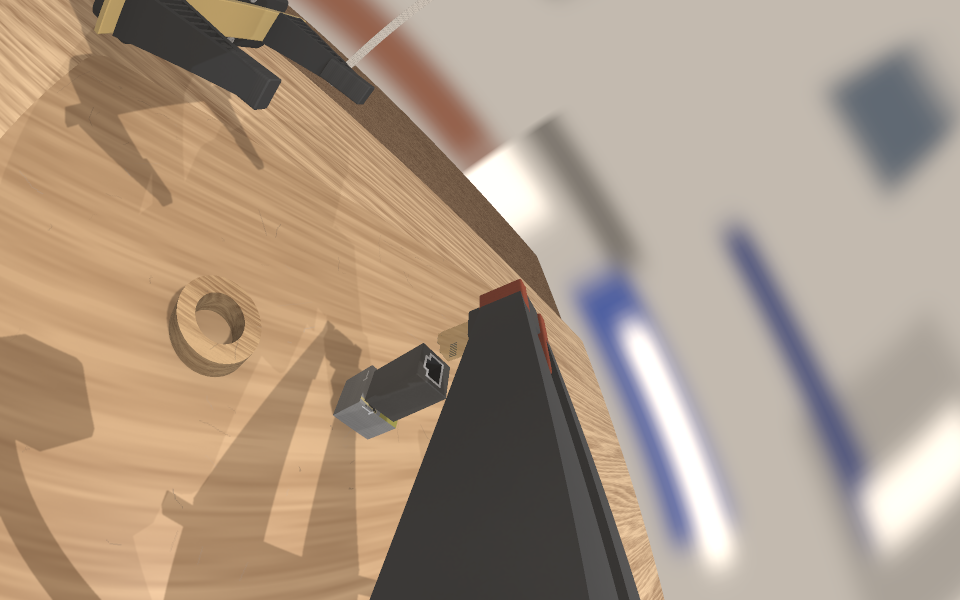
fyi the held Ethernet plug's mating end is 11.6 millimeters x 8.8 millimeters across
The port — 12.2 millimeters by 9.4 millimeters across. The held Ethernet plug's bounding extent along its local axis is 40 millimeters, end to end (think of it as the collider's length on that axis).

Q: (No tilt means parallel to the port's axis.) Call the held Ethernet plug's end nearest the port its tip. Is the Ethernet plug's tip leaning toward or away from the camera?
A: It's leaning toward the camera.
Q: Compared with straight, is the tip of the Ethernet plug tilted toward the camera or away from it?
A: The tip is tilted 4.5° toward the camera.
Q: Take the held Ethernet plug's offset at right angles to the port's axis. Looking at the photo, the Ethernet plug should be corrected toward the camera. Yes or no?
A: No
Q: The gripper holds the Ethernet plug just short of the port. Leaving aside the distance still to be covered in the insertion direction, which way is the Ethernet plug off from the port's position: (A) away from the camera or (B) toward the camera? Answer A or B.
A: B
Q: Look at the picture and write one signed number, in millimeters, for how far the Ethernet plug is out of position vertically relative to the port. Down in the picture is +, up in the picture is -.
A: -7 mm
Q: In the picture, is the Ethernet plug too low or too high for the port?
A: It's too high in the picture.
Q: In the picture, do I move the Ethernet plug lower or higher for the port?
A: Move it lower in the picture.
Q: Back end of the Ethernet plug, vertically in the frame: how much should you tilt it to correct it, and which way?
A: 7.3°, up
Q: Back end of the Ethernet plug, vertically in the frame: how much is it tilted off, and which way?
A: 7.3°, down
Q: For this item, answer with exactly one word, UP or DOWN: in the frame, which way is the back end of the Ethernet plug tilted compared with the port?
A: DOWN
